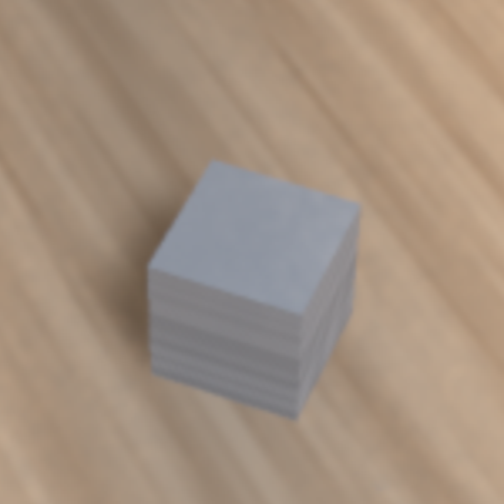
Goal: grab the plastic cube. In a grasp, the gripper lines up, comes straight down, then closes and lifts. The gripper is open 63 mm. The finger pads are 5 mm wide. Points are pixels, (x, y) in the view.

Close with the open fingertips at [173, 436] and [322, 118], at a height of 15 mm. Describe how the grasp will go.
It's held firmly, and lifts cleanly.
